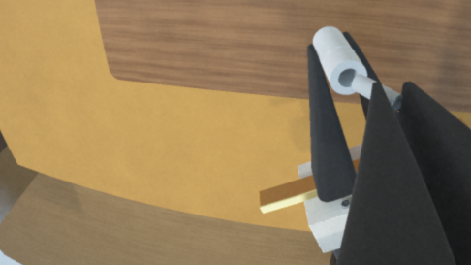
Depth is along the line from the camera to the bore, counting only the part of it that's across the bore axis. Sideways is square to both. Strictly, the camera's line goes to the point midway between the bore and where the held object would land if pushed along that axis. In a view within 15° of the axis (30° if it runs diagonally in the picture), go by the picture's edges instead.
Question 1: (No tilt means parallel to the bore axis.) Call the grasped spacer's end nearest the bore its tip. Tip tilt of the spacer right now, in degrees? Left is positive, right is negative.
+25.0°
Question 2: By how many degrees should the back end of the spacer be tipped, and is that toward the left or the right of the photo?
25.0°, toward the left.
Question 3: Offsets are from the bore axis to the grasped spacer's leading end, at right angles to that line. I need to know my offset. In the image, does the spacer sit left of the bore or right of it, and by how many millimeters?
Right of it, 2 mm
